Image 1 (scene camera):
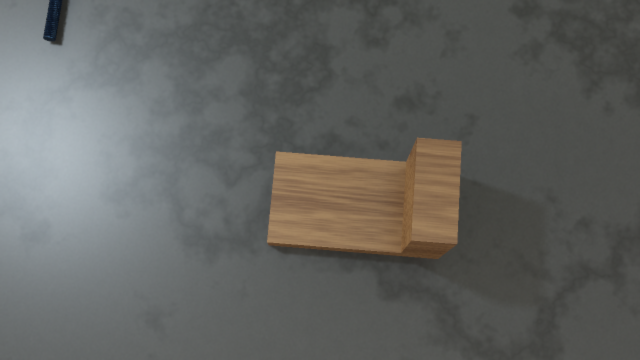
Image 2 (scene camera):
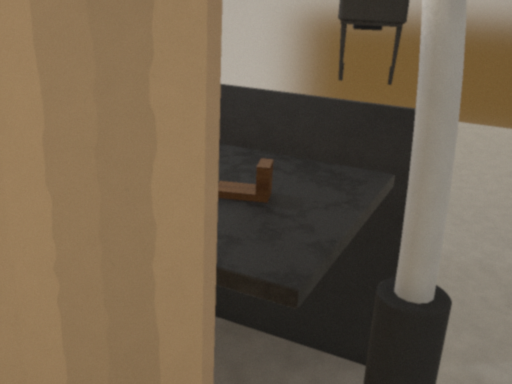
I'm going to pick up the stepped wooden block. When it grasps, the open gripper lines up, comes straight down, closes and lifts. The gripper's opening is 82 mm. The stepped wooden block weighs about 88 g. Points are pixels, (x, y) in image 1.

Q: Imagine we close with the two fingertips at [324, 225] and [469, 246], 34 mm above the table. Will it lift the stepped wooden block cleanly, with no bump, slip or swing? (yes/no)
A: yes
